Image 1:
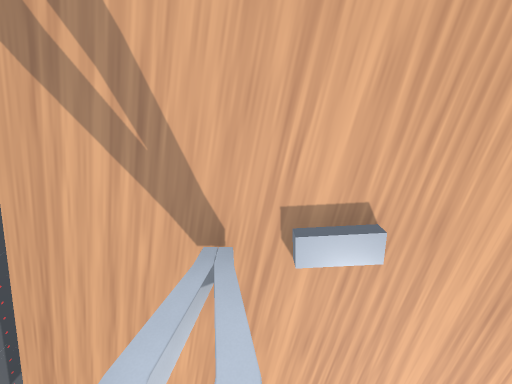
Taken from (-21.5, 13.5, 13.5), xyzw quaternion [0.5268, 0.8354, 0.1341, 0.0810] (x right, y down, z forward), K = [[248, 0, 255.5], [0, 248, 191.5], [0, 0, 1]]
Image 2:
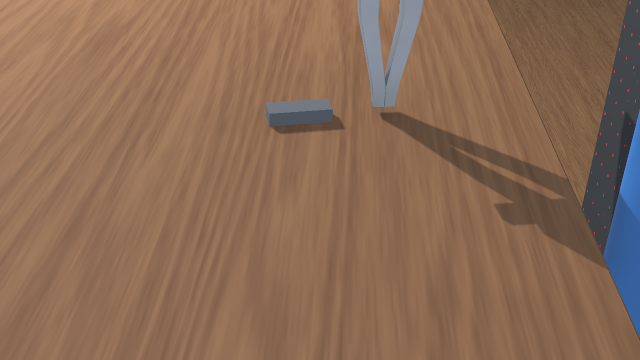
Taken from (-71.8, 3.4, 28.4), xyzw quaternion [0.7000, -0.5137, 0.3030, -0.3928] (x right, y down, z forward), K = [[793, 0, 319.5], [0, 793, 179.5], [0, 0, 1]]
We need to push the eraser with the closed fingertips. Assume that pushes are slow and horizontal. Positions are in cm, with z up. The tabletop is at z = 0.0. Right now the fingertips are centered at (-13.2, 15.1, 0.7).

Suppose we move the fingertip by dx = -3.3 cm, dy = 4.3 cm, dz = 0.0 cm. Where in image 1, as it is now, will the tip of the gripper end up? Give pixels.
(308, 238)

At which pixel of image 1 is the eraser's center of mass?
(337, 246)

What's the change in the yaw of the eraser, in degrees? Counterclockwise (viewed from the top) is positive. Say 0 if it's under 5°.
-8

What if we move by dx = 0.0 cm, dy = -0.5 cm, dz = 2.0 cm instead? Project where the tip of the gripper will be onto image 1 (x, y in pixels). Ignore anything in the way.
(203, 273)
